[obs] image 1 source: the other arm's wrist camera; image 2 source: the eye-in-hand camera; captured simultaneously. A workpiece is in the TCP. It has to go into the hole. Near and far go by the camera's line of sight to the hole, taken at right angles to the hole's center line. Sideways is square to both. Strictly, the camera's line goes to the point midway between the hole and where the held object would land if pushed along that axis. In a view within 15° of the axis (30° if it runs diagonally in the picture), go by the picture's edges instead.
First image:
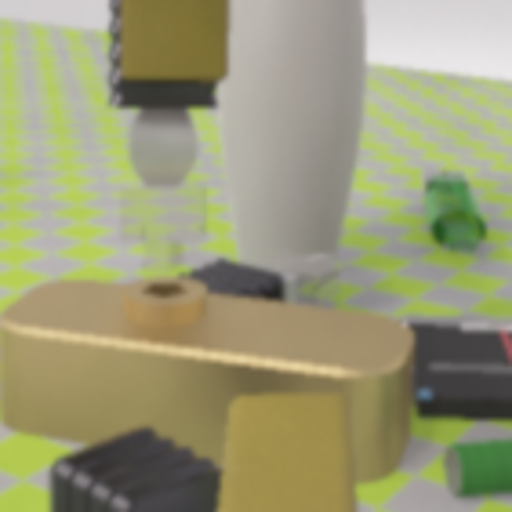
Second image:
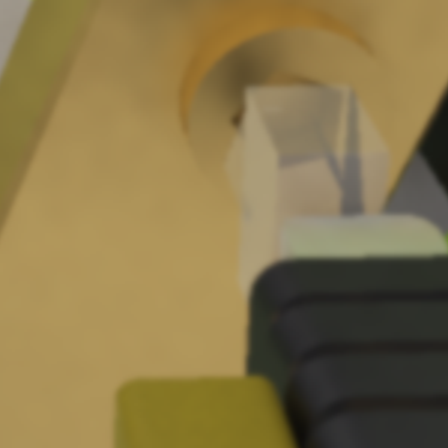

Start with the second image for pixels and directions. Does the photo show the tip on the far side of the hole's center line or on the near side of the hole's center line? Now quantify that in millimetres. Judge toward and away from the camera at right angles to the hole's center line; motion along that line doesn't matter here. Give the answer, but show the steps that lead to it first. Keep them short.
The second image: tip at [274, 146], hole at [290, 121]
The first image: tip at [161, 266], hole at [164, 290]
Let g be the gap along the axis, d the offset away from the second image's camera, and s the offset to the right in the second image
s ≈ -2.2 mm
In the second image it looks 1.4 mm out along the axis: 0.49 g + 0.87 d + 0.01 s = 1.4
In the first image it looks 5.2 mm out along the axis: 0.94 g + 0.15 d + 0.3 s = 5.2
Solving: g = 6.6 mm, d = -2.1 mm
So: 2.1 mm to the near side

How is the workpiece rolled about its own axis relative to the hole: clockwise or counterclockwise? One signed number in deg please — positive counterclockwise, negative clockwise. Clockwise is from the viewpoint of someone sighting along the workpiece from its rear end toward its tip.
21
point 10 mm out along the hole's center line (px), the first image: [165, 247]
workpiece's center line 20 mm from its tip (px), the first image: [162, 178]
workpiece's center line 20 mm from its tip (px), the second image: [330, 267]
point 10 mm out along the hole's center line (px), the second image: [316, 173]
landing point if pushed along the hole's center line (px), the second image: [259, 113]
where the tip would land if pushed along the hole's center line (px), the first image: [161, 294]
